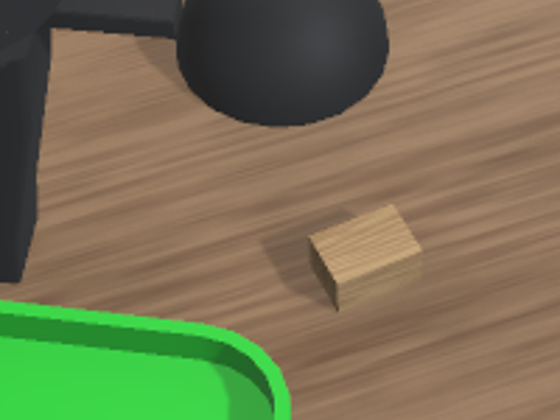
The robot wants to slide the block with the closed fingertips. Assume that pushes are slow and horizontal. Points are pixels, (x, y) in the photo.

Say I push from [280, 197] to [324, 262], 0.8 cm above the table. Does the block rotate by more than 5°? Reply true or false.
true
